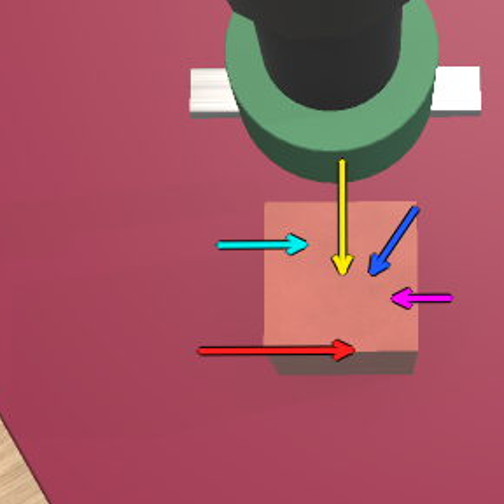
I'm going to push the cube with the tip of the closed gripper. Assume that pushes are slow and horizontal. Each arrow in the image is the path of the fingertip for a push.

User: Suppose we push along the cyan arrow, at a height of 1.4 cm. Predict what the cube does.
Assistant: It slides, and turns clockwise by about 20° (seen from above).
